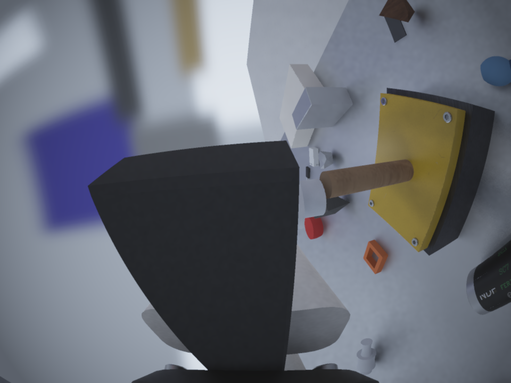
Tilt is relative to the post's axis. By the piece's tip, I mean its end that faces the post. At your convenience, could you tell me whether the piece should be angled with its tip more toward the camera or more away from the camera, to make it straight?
Away
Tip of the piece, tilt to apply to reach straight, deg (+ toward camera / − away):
-6°
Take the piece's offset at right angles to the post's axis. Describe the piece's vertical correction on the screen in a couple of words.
Move it up
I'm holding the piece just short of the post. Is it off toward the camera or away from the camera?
It's off away from the camera.
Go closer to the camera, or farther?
Closer.
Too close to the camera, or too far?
Too far.
